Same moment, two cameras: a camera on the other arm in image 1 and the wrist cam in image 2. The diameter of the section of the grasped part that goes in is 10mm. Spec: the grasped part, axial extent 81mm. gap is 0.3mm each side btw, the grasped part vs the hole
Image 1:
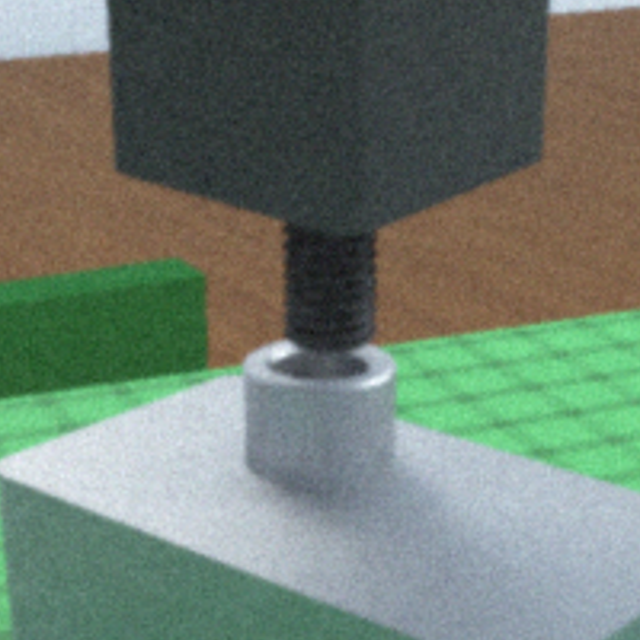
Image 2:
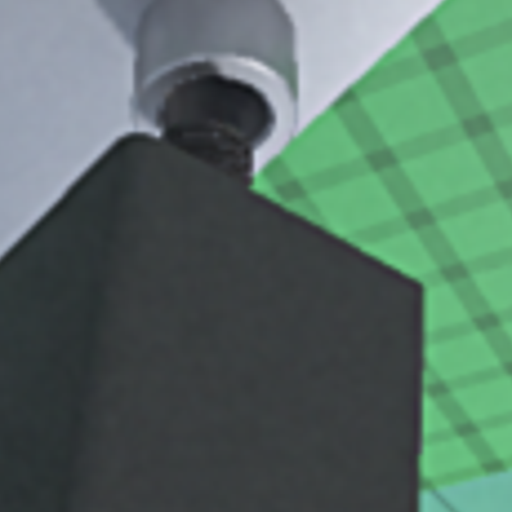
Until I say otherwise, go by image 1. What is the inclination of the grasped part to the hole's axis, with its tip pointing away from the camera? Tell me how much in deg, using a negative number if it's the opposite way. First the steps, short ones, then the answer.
Tip at [330, 336]
30 mm back along its center line: [329, 48]
If it were straight, that would be at [330, 43]
The difference has a component of 4.0 px closer to the camera
At about 1.69 px/mm, that's 4.0 / 1.69 = 2.4 mm
Its tail end leans asin(2.4 / 30) = 5° that way, so its tip points farther from the camera
So: 5

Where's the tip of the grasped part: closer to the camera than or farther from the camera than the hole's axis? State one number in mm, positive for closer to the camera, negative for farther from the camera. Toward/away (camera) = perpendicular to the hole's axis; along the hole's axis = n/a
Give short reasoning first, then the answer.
Image 1: tip at [330, 336], hole at [319, 361]
Image 2: tip at [205, 151], hole at [215, 119]
Let g be the gap along the axis, d the offset away from image 1's camera, and s the offset to the right in image 1
s ≈ 1.1 mm
In image 1 it looks 2.7 mm out along the axis: 0.94 g + 0.33 d = 2.7
In image 2 it looks -1.0 mm across the axis (right is positive): 1.0 d + 0.1 s = -1.0
Solving: g = 3.3 mm, d = -1.1 mm
So: 1.1
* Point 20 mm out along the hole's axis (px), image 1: [319, 176]
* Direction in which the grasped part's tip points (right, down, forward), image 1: [0.01, 0.85, 0.52]
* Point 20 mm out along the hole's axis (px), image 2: [213, 276]
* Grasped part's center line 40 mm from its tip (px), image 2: [159, 504]
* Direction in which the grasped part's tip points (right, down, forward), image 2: [0.08, -0.80, 0.60]
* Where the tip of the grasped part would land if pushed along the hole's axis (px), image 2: [205, 128]
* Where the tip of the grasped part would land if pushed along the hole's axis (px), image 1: [330, 365]
